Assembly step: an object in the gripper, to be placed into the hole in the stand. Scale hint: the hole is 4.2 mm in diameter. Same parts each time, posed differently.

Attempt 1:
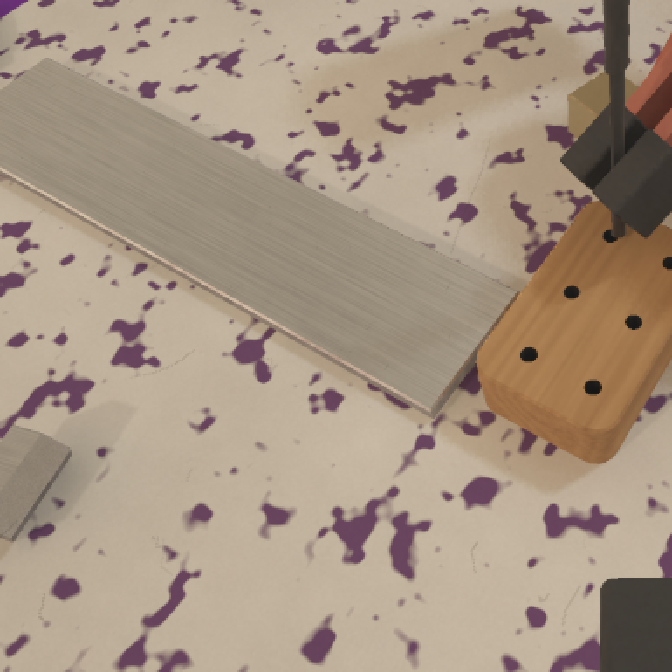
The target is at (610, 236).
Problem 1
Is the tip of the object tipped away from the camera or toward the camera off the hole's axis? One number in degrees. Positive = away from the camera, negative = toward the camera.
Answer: -5
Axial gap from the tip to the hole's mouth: 1.4 mm

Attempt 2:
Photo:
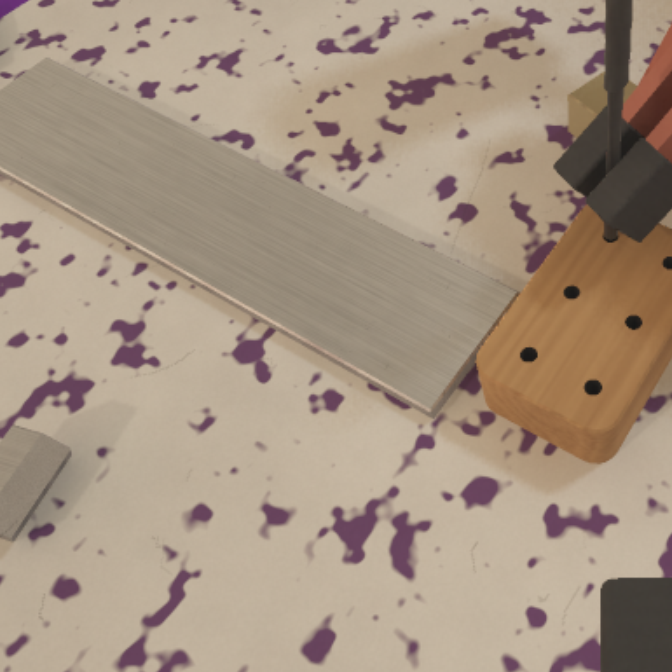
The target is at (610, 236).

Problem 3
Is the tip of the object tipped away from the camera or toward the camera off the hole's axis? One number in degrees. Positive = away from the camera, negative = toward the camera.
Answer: 0
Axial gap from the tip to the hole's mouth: 0.8 mm

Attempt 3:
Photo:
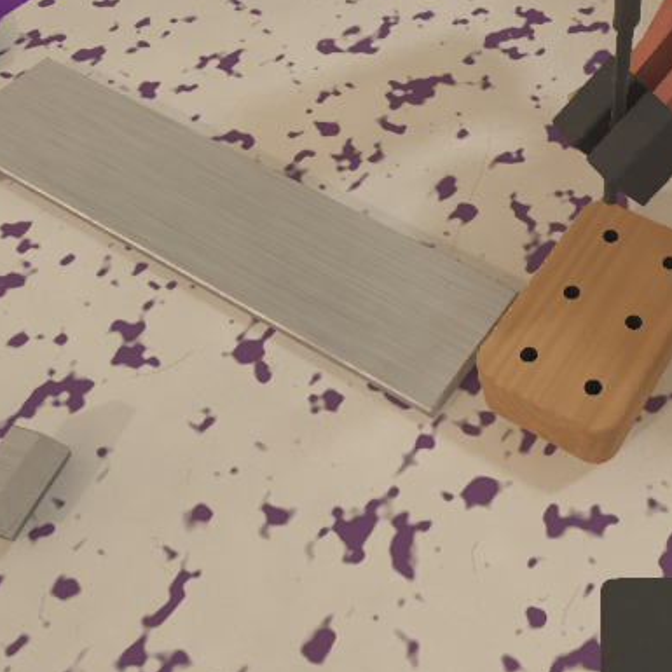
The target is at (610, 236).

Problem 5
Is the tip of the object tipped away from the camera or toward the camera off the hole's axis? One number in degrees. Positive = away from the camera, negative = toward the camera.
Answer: -1
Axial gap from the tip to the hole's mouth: 16.6 mm

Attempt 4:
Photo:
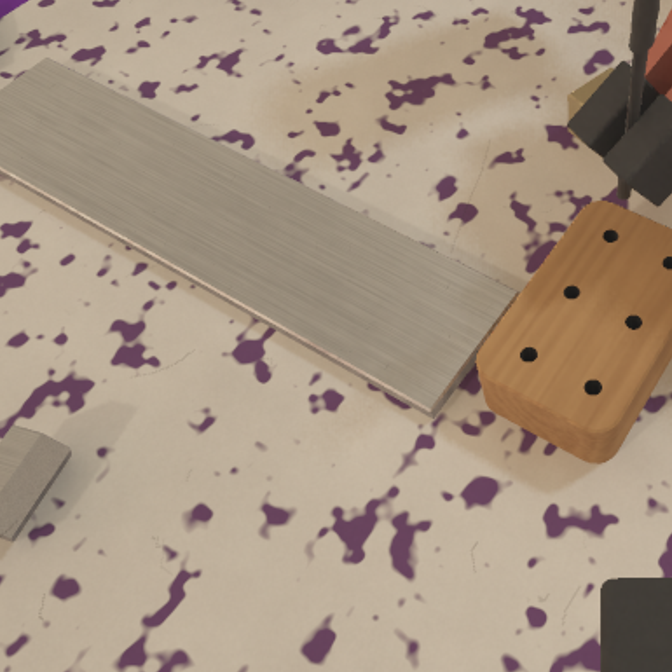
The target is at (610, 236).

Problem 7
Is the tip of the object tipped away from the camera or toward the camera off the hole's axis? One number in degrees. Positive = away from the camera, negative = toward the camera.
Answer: 5
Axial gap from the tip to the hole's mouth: 10.3 mm

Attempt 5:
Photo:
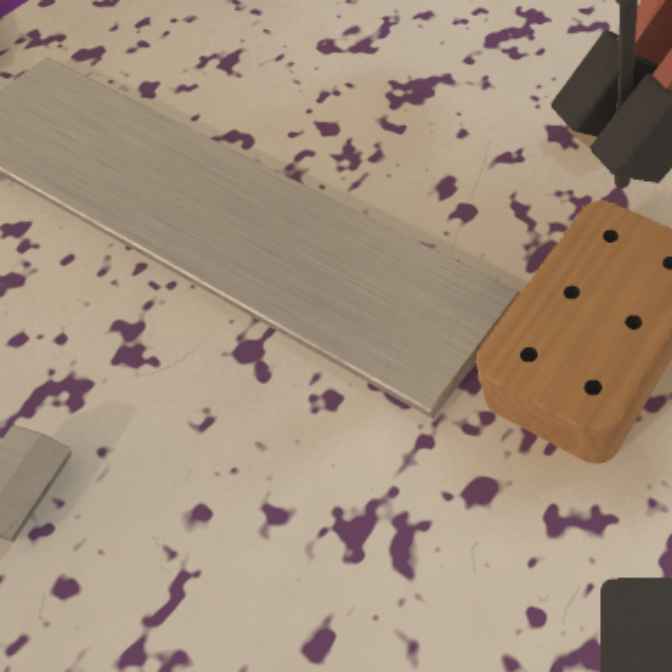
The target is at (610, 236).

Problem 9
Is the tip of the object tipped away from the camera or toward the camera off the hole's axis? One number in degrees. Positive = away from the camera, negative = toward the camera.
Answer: 0
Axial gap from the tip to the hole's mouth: 24.6 mm

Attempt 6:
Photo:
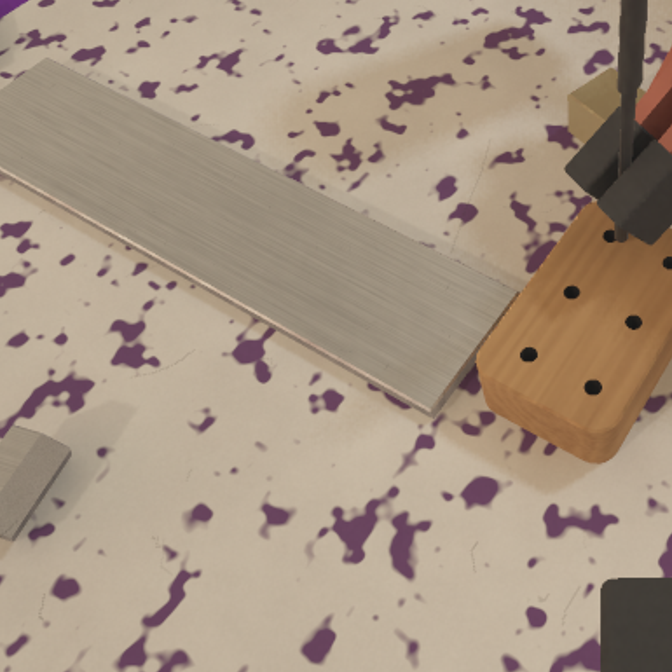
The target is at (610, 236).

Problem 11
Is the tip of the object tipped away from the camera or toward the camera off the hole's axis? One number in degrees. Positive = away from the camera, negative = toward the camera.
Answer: 0
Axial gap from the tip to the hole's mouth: 2.2 mm

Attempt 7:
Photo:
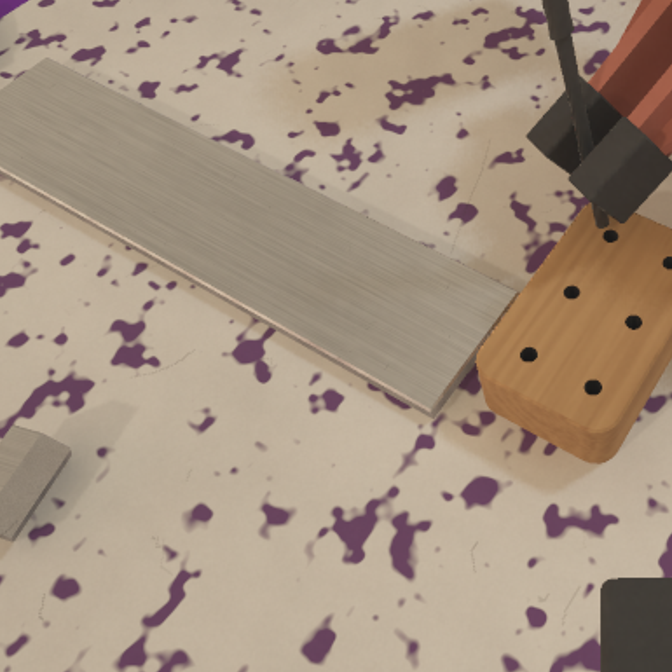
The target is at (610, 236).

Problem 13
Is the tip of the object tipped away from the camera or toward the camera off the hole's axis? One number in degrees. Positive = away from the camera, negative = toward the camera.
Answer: -17
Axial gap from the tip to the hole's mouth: 1.6 mm

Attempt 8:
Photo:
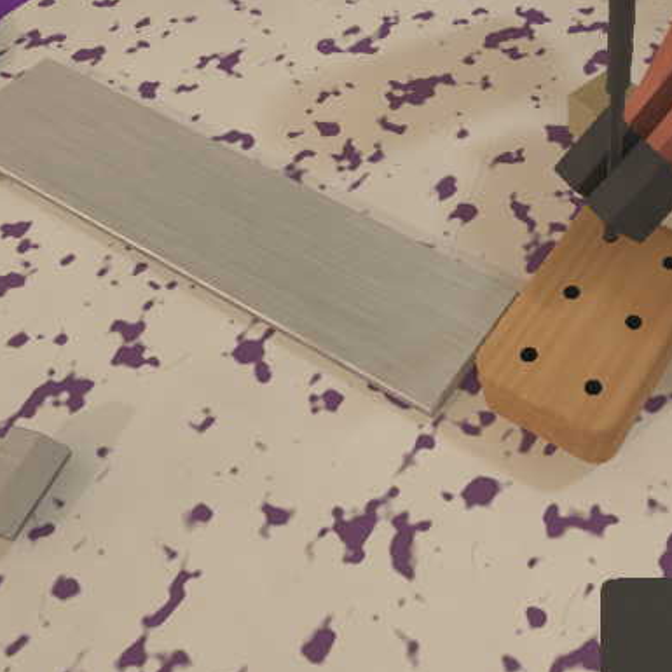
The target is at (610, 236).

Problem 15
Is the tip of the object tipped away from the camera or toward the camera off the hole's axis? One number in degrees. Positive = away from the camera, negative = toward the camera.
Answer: 0
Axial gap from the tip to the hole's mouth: 0.2 mm
